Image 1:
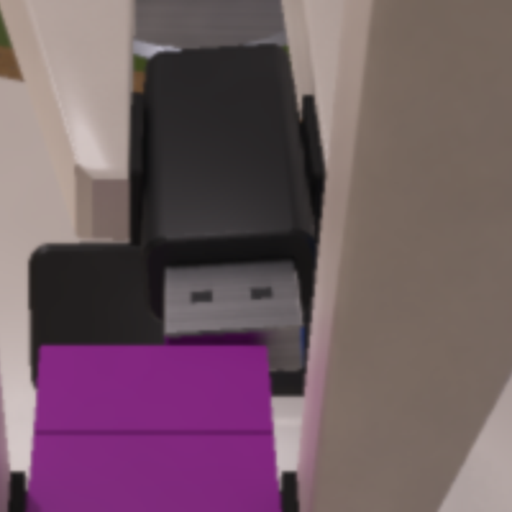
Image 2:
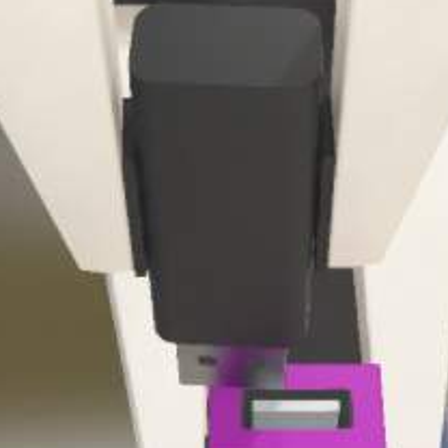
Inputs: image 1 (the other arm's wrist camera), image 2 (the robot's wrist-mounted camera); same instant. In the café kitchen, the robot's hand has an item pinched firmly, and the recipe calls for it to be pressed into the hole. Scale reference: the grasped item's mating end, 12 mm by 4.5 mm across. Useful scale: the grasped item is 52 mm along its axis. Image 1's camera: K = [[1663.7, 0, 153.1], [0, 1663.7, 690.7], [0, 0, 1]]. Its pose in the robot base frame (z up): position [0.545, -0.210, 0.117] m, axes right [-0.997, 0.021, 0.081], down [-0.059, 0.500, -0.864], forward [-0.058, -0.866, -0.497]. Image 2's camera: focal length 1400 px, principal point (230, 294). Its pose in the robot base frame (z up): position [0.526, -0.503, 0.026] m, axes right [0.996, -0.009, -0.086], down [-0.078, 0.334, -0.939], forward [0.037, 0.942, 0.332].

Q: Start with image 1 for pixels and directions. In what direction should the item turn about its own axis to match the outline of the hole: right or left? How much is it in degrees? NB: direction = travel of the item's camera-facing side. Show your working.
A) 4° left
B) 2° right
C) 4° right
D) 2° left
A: Across its leading end, its midline runs from (165, 356) to (303, 348)
Matched to the hole, that would run from (165, 352) to (303, 352)
So it's rolled about 4° left
Answer: C
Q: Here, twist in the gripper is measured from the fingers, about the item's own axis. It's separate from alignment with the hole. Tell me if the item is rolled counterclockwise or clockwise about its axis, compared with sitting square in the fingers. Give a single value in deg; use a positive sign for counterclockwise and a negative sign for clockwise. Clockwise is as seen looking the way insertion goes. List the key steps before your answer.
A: Across its leading end, its midline runs from (165, 356) to (303, 348)
Square in the fingers, that would run from (165, 351) to (303, 353)
So it's rolled about 5° clockwise
Answer: -5
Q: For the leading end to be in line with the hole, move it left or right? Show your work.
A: Leading end at (234, 352), hole at (153, 400)
Gap along the axis ≈ 0.2 mm
Pushed straight in, it lands at (234, 353)
Its miss has a component of 82.4 px right
Scale that way ≈ 11.36 px/mm
Offset = 82.4 / 11.36 = 7.3 mm
Answer: Left
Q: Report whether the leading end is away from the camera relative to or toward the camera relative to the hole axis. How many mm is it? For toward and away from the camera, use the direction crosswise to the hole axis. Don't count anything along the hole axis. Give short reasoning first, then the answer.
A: Leading end at (234, 352), hole at (153, 400)
Gap along the axis ≈ 0.2 mm
Pushed straight in, it lands at (234, 353)
Its miss has a component of 44.0 px toward the camera
Scale that way ≈ 9.59 px/mm
Offset = 44.0 / 9.59 = 4.6 mm
Answer: Toward, 4.6 mm
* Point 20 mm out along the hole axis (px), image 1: (153, 282)
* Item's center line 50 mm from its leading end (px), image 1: (218, 95)
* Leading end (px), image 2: (233, 371)
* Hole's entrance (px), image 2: (296, 409)
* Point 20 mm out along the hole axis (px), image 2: (301, 309)
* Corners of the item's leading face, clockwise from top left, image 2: (182, 351), (286, 356), (285, 391), (178, 385)
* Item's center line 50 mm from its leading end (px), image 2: (226, 63)
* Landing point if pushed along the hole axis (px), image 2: (233, 371)
